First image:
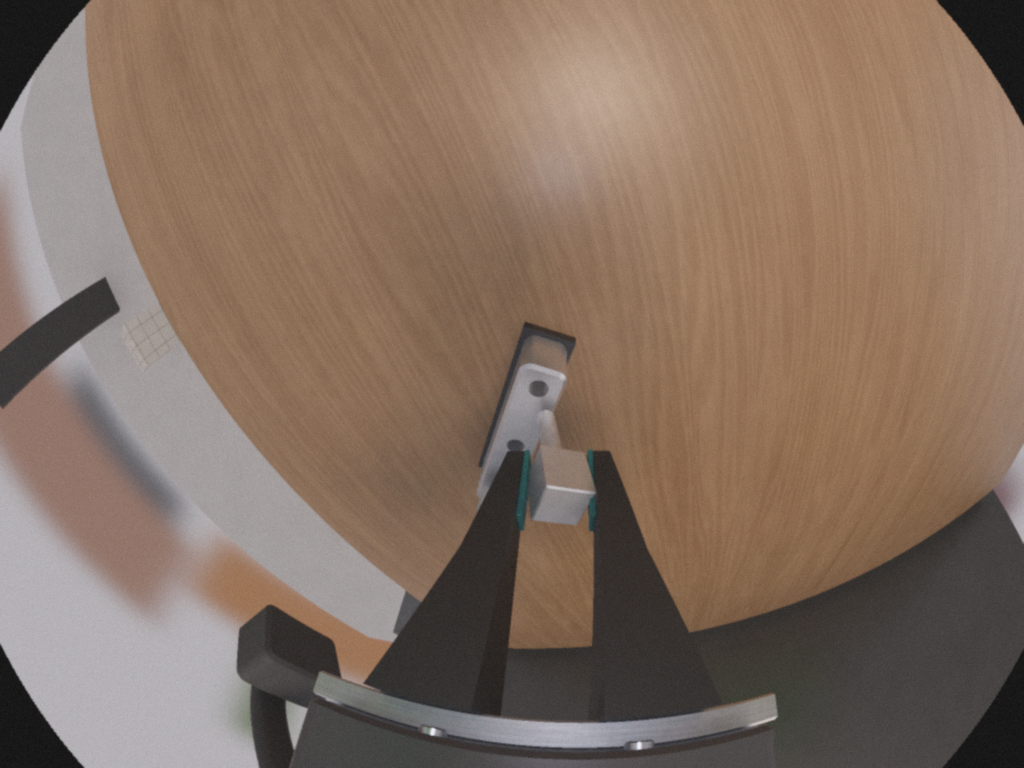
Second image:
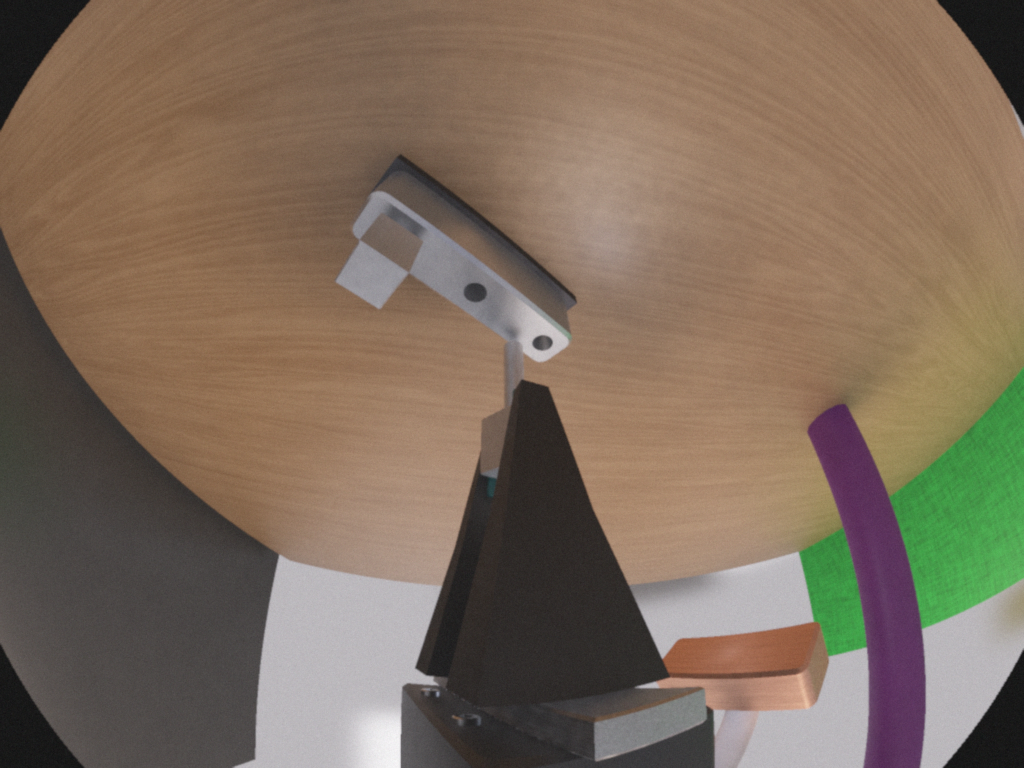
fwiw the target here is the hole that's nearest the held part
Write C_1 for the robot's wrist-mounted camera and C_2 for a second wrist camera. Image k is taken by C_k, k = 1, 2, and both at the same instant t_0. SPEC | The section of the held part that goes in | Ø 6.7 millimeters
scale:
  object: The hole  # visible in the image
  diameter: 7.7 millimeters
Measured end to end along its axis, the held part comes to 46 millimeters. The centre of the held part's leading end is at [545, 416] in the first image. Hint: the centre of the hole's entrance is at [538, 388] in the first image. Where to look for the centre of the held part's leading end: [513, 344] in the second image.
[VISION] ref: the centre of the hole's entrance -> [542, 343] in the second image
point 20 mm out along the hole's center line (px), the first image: [534, 423]
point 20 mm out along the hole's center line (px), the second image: [546, 384]
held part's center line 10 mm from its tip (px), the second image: [513, 368]
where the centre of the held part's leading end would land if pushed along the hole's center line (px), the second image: [513, 338]
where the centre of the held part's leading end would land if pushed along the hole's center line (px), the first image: [545, 411]
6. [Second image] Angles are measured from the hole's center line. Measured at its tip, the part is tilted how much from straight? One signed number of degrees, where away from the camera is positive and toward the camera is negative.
-10°
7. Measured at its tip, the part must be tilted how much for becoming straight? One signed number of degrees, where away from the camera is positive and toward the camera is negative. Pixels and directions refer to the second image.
+10°
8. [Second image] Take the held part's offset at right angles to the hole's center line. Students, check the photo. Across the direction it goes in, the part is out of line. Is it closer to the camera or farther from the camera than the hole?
Closer
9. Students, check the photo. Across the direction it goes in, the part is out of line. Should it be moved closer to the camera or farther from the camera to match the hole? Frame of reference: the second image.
Farther
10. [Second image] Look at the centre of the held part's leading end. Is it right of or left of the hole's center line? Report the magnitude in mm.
10.4 mm left
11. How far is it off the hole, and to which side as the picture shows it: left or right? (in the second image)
10.4 mm to the left
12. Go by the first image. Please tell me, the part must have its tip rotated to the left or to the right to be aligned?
To the right.
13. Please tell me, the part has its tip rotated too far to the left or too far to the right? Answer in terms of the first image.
Too far to the left.
